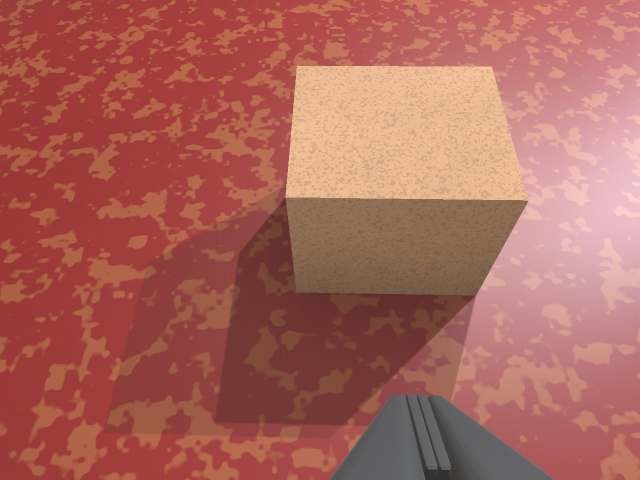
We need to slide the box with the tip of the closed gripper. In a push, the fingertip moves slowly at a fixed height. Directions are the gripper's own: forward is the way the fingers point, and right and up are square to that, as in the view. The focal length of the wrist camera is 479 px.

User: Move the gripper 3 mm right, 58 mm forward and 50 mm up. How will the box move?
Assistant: It slides along with almost no turn.

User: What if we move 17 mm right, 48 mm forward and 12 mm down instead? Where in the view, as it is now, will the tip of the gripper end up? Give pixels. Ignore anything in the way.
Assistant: (437, 368)
